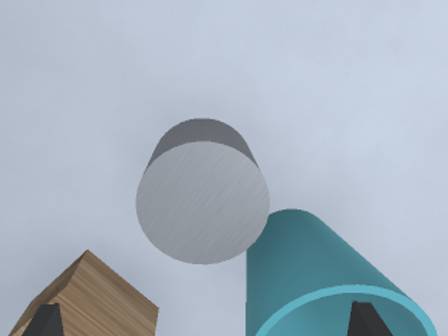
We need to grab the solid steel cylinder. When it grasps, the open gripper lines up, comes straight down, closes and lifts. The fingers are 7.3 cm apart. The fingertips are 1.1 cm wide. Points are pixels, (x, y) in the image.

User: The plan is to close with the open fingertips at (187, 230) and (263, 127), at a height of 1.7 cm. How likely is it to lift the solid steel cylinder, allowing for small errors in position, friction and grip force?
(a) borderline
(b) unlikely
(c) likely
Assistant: a
